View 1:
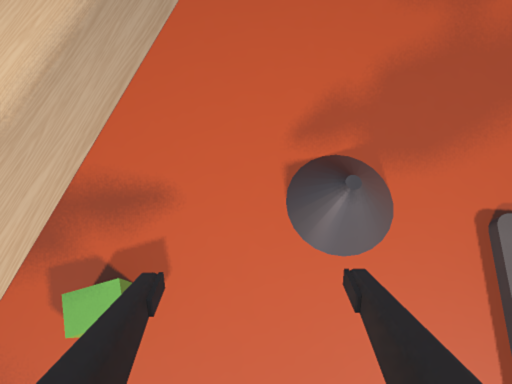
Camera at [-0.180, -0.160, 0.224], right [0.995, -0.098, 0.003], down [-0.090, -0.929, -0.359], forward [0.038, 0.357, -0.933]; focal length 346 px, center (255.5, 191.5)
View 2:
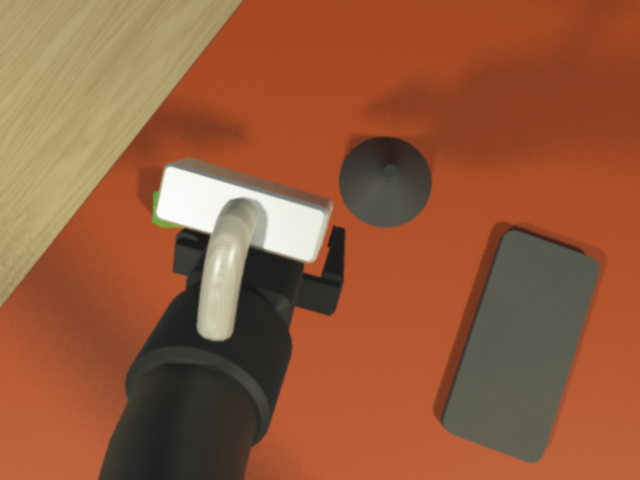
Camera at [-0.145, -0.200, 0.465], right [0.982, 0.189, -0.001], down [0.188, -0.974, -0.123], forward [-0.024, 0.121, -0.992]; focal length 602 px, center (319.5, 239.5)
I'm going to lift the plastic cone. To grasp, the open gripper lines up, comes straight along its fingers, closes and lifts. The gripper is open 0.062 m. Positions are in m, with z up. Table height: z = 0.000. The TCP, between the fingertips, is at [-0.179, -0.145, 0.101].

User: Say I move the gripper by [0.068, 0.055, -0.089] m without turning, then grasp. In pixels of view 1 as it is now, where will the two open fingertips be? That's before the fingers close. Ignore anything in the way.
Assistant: [302, 199] and [397, 198]

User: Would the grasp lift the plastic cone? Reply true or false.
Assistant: false

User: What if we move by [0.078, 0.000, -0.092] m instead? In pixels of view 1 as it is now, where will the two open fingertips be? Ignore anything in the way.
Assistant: [330, 285] and [433, 283]

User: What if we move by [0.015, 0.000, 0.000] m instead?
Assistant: [206, 275] and [383, 272]

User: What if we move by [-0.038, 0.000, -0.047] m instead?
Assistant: [106, 300] and [239, 297]

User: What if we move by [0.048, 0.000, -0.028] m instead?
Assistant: [293, 276] and [437, 273]
